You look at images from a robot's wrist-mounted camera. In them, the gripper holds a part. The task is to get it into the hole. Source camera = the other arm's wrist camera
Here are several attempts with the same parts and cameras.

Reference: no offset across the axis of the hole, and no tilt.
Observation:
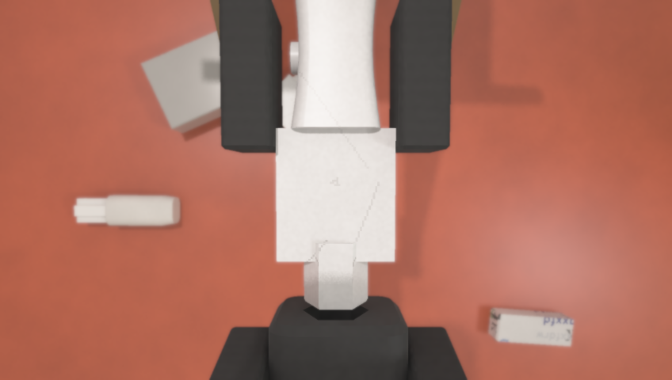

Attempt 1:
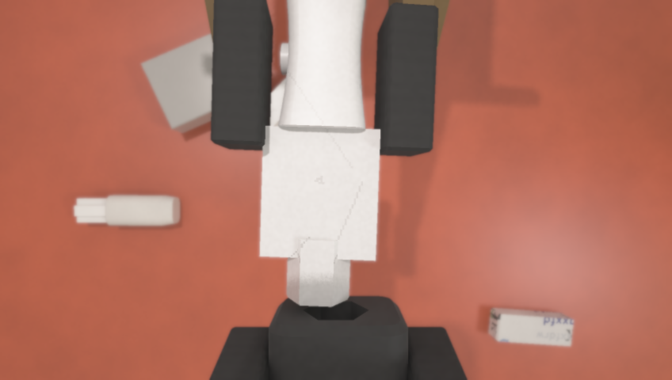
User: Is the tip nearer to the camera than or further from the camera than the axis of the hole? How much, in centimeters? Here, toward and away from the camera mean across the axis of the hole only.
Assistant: 0.1 cm further
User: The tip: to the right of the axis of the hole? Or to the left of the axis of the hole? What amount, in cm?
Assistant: 0.3 cm left
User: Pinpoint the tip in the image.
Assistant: (317, 298)
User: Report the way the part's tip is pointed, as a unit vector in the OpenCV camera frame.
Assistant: [-0.03, 1.00, 0.03]

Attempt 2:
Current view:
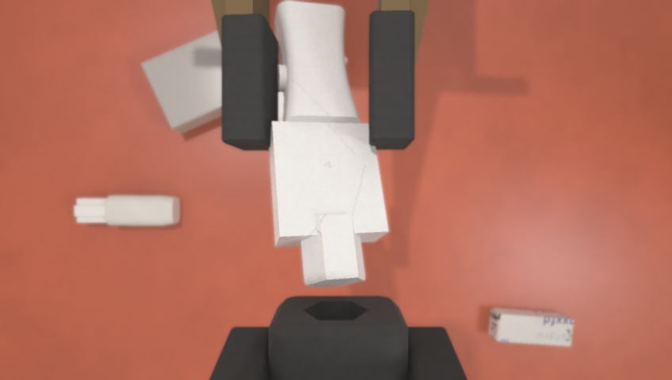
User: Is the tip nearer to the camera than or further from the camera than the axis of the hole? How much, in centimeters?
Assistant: 0.0 cm
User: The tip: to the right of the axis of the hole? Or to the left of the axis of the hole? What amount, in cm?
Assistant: 0.0 cm
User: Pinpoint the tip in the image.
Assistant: (335, 282)
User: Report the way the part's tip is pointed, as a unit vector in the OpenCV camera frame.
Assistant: [0.11, 0.94, -0.32]

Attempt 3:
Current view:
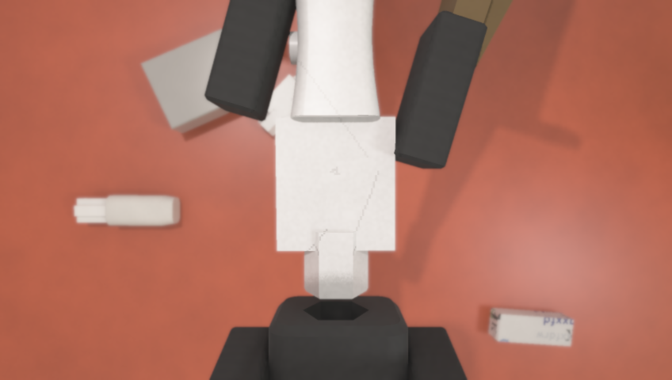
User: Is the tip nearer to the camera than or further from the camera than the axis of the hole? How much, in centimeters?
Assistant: 0.0 cm
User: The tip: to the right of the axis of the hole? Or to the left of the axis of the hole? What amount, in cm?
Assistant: 0.0 cm
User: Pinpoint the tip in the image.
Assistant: (336, 291)
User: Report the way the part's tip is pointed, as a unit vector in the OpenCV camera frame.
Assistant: [0.00, 1.00, 0.05]

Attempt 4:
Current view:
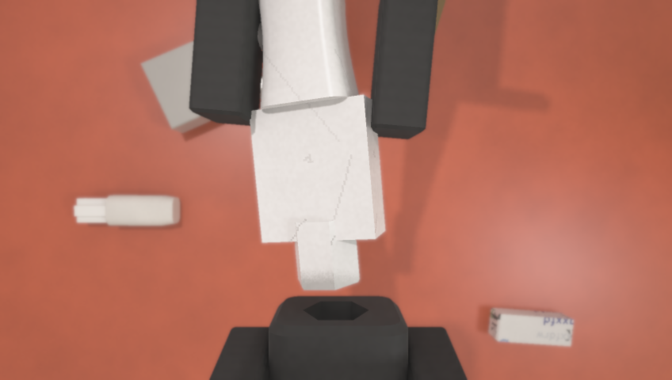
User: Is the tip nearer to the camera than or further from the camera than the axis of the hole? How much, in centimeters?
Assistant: 0.2 cm nearer
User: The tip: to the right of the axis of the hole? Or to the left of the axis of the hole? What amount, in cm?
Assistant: 0.1 cm left
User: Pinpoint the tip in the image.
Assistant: (328, 282)
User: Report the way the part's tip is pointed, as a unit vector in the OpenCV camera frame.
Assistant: [0.09, 0.99, 0.06]
